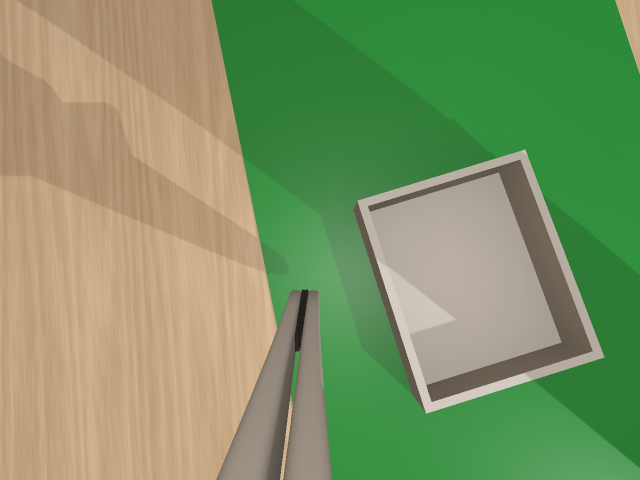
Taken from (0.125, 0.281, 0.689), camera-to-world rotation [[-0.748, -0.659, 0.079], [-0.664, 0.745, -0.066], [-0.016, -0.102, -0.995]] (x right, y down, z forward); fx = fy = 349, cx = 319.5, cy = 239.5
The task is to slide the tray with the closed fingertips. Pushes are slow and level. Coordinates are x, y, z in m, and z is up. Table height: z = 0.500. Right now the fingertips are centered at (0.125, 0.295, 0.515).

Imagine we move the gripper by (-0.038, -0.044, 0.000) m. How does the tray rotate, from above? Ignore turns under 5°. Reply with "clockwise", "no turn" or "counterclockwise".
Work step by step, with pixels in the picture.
The push goes from (305, 295) to (420, 280).
In the picture, it goes mostly right.
The center of mass is at (463, 276). Projected to the push's height, it's at (469, 276).
The push's line passes through the center of mass.
Pushing right, through the center of mass, slides it with almost no turn.
Answer: no turn
